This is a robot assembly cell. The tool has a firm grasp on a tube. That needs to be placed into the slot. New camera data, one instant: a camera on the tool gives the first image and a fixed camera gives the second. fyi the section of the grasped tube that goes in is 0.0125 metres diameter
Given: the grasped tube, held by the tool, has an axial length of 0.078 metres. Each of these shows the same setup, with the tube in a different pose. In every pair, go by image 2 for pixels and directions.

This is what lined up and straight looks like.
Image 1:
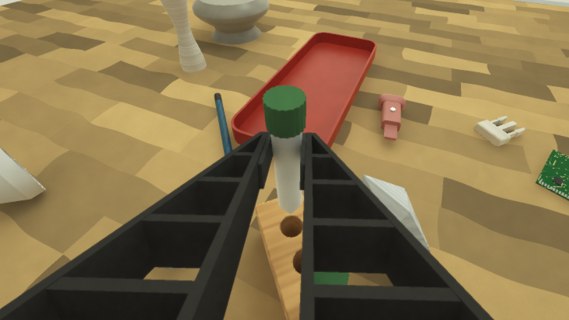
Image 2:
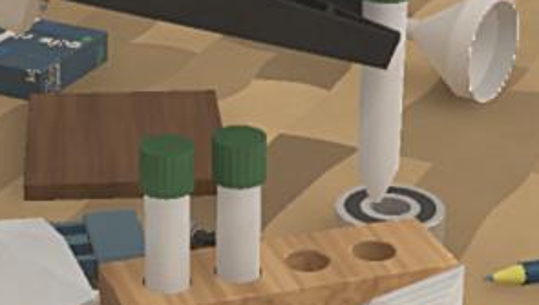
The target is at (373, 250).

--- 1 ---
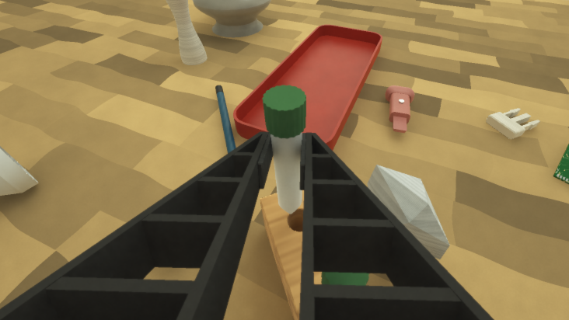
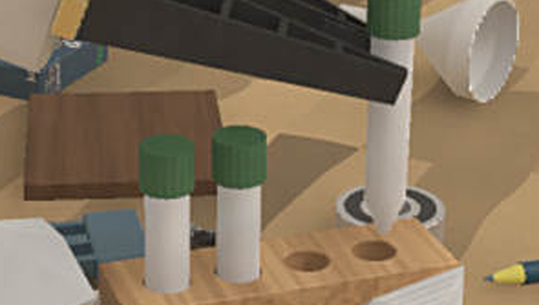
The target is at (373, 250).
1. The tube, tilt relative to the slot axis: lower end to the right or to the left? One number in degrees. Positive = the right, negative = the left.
0
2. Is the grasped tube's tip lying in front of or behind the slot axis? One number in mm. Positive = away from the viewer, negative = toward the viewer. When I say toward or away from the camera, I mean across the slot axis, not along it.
5
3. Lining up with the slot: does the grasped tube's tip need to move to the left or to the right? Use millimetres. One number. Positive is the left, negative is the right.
3
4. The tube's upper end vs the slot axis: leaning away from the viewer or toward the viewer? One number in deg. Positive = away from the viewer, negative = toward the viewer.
0
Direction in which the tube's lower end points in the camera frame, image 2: [-0.02, 0.93, 0.37]

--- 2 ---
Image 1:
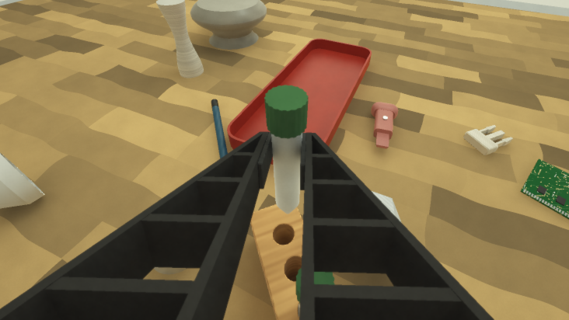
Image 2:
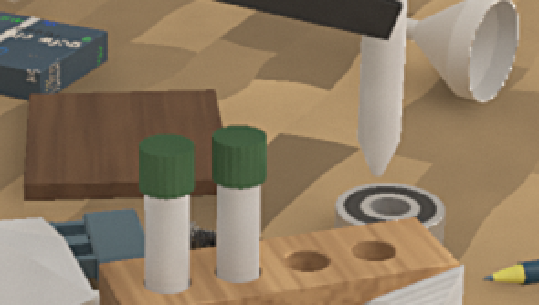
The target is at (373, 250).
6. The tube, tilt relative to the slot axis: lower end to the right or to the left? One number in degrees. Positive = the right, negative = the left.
0
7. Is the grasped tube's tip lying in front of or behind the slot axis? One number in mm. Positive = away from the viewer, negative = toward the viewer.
-3
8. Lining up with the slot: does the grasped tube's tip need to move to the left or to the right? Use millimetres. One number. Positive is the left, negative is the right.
0
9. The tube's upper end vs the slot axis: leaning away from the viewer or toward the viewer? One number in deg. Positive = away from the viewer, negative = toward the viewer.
-1
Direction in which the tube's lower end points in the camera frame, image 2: [-0.02, 0.92, 0.38]

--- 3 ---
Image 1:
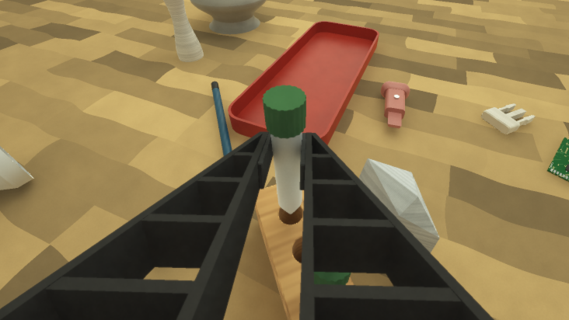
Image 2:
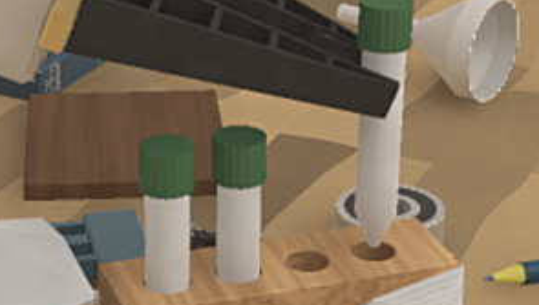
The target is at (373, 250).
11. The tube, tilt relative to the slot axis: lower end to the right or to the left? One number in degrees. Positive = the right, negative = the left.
0
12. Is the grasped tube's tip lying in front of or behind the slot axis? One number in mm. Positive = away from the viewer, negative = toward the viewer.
0
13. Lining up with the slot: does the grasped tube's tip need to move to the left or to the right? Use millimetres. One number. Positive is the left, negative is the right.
0
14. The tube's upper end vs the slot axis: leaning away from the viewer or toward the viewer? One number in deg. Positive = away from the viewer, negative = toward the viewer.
0
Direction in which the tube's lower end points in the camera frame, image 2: [-0.02, 0.93, 0.37]

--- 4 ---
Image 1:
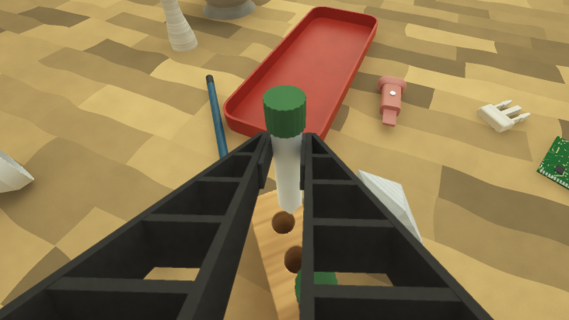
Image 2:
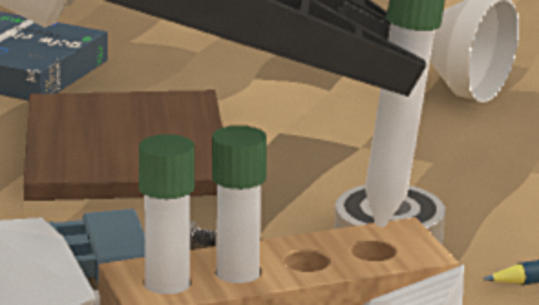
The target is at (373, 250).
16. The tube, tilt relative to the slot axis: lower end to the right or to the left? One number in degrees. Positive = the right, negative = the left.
-6
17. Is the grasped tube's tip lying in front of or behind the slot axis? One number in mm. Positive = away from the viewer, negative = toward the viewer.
-5
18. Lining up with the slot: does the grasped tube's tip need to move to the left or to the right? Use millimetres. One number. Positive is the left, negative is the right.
2
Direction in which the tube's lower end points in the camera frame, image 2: [-0.12, 0.92, 0.37]

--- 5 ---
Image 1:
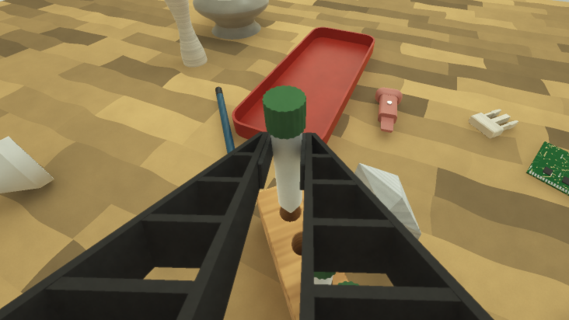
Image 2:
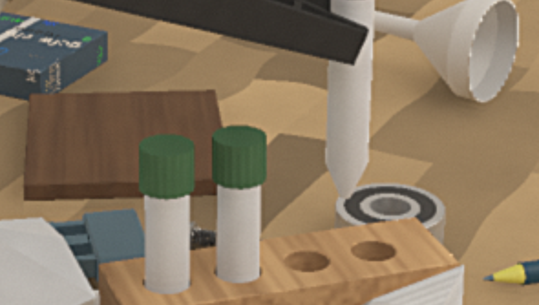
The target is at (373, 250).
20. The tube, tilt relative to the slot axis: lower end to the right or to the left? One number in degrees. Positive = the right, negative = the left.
0
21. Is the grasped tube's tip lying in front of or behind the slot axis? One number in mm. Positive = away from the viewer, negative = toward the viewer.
-1
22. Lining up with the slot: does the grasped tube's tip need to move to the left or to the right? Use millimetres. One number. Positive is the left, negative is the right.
-9
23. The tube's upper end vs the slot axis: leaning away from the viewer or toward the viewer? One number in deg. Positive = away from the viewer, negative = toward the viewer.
0
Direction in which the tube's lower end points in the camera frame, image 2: [-0.02, 0.93, 0.37]
